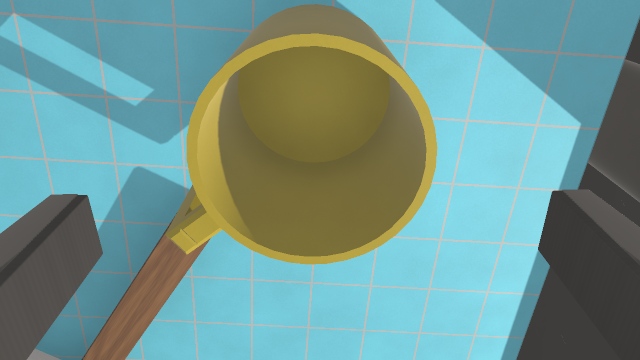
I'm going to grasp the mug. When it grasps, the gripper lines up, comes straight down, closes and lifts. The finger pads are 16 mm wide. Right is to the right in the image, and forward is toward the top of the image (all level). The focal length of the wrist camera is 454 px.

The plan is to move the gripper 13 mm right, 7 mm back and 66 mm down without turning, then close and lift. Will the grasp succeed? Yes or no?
No
